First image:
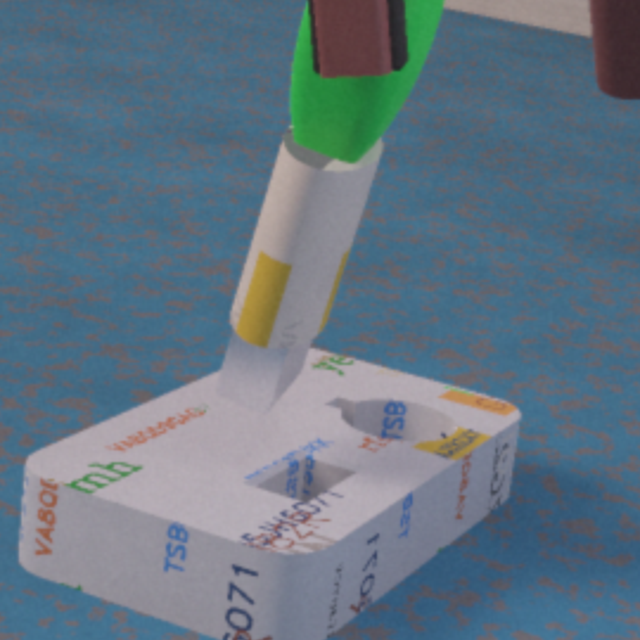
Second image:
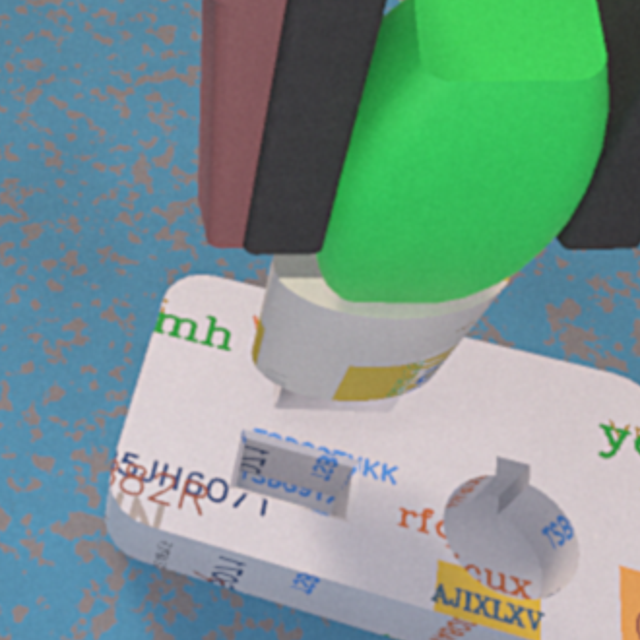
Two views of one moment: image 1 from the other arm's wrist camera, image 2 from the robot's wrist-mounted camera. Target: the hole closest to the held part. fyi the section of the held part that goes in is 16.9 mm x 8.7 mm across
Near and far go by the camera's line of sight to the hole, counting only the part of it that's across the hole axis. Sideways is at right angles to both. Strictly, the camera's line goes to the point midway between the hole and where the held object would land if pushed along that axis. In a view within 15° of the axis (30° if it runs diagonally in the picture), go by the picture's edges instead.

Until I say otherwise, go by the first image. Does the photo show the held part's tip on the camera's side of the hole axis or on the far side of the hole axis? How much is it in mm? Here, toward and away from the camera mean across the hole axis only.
6 mm to the far side
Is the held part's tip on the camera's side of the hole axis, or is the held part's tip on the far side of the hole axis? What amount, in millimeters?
6 mm to the far side
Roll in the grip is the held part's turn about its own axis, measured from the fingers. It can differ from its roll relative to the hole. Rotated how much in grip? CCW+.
-5°
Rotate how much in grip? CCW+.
+5°
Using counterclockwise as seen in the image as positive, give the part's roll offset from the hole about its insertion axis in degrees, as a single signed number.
13
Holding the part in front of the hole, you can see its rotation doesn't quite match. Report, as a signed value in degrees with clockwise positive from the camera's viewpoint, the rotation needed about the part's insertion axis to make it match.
+13 degrees
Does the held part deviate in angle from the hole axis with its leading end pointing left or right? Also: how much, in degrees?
10 degrees left
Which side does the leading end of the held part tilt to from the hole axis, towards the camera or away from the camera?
away
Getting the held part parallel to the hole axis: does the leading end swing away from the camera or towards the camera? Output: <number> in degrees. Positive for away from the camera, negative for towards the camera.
-9
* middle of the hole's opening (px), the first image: (305, 474)
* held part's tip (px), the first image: (258, 384)
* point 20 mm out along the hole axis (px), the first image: (320, 351)
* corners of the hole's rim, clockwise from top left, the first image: (250, 483), (306, 451), (357, 466), (304, 499)
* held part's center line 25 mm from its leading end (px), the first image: (302, 242)
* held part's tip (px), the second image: (329, 384)
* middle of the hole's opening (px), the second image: (295, 474)
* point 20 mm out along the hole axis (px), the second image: (327, 413)
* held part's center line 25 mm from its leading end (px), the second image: (361, 321)
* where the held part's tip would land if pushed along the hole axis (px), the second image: (311, 421)
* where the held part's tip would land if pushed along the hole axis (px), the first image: (250, 455)
